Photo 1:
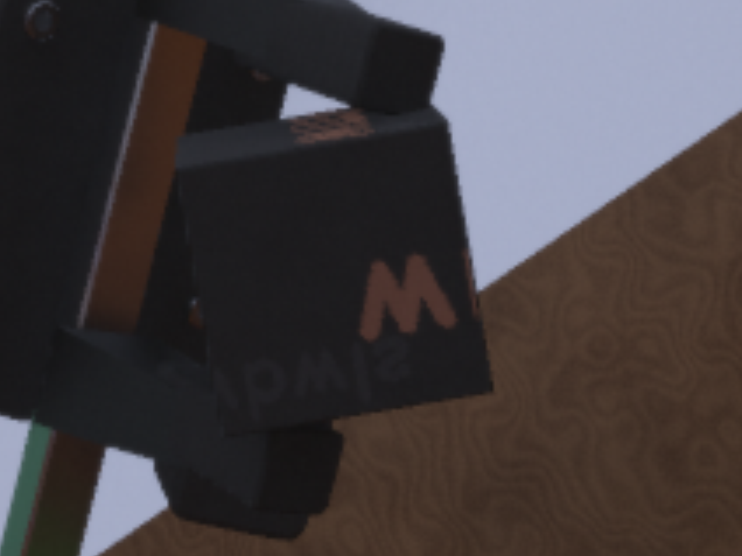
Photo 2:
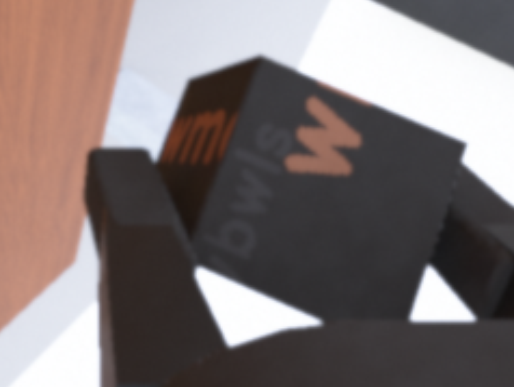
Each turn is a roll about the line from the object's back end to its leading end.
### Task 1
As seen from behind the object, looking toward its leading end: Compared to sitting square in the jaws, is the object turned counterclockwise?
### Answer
no
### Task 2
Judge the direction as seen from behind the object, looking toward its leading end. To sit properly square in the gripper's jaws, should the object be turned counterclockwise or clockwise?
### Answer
counterclockwise
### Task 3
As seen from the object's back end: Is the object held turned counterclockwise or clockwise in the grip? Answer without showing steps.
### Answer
clockwise
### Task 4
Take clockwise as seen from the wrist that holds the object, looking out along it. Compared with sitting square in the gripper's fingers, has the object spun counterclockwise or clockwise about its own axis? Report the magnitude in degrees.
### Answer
24° clockwise
